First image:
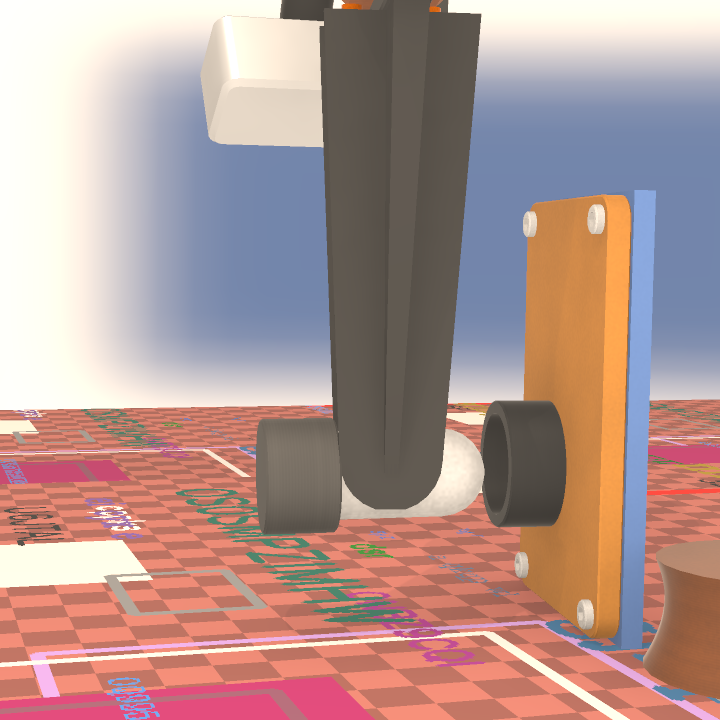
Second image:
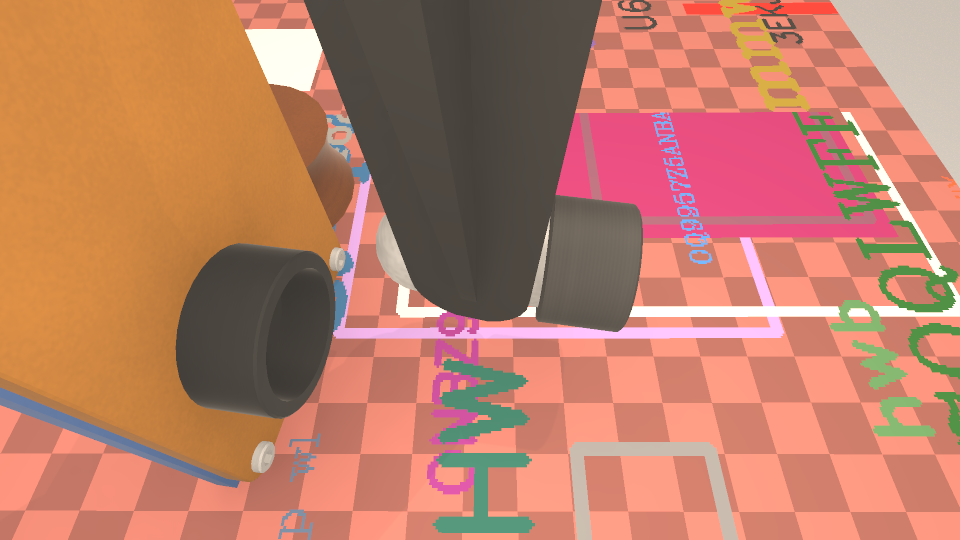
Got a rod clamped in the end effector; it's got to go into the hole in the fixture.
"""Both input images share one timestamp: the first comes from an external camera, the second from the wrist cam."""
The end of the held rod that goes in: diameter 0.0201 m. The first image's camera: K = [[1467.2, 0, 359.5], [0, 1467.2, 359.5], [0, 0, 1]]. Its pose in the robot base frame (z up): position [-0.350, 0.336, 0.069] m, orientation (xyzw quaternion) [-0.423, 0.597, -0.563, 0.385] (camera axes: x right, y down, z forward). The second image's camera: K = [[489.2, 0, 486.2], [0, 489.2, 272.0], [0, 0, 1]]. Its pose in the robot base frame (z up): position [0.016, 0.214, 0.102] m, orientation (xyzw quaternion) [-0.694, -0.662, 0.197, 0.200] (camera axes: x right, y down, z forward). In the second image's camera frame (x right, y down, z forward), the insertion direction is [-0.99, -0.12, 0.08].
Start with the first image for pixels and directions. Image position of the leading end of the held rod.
(482,470)
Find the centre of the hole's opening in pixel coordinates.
(495,463)
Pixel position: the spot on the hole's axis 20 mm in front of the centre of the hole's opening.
(415,464)
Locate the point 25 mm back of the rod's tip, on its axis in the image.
(375,473)
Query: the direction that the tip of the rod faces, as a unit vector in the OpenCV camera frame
[0.99, -0.01, 0.16]
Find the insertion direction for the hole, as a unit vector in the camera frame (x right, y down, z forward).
[0.99, 0.01, 0.16]
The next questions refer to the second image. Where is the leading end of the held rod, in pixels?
(378,237)
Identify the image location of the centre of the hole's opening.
(302,333)
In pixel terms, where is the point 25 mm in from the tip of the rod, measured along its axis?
(497,252)
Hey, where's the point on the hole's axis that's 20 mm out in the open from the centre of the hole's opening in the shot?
(406,347)
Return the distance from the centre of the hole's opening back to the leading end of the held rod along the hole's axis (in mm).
9
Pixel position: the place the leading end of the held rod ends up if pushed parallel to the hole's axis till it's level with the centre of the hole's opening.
(337,232)
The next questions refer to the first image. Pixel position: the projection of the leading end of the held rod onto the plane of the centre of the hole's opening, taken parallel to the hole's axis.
(520,470)
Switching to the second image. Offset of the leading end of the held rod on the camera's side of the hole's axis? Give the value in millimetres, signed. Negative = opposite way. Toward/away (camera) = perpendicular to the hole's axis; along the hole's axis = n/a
-10
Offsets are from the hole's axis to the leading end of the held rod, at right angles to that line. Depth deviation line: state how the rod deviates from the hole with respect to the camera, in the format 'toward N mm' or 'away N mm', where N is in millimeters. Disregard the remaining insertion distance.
away 10 mm
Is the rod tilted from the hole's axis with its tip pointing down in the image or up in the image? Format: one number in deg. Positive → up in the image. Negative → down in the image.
0
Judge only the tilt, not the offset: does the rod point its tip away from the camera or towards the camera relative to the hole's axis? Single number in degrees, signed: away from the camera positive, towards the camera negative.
-1
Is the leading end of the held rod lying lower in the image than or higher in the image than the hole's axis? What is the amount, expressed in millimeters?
21 mm higher
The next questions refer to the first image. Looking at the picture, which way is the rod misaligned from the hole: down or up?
Down
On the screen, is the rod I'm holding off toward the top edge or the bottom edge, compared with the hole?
bottom
